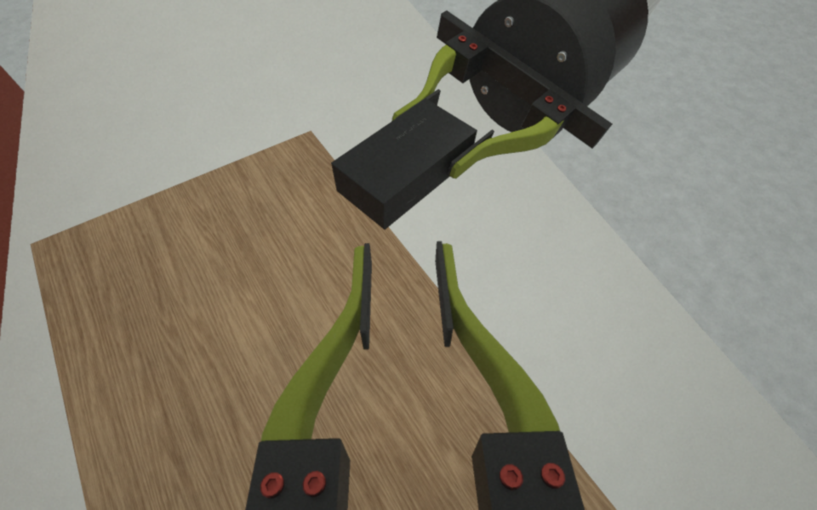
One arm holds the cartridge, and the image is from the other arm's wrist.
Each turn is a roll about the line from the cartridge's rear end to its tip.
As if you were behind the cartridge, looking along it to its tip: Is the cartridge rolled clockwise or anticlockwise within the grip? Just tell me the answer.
Clockwise
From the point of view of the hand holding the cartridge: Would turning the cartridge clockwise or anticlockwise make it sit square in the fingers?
Anticlockwise
